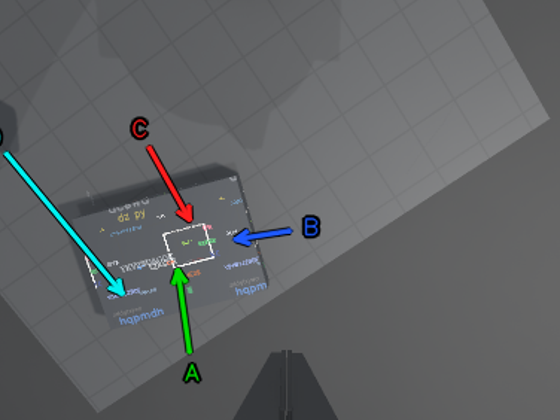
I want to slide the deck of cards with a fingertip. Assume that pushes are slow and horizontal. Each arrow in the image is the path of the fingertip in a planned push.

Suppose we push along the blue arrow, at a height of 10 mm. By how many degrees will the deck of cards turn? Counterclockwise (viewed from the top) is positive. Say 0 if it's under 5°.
0
